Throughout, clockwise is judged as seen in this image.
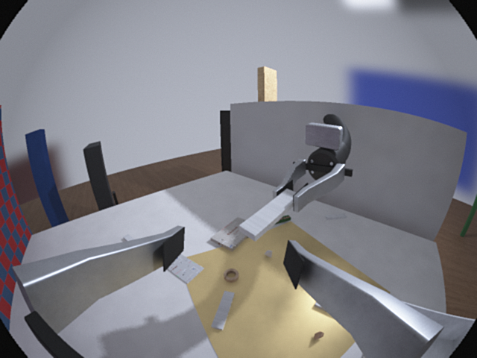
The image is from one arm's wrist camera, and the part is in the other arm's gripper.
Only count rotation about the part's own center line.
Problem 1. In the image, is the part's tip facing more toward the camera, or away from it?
Toward

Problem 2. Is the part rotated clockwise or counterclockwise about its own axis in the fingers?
Clockwise
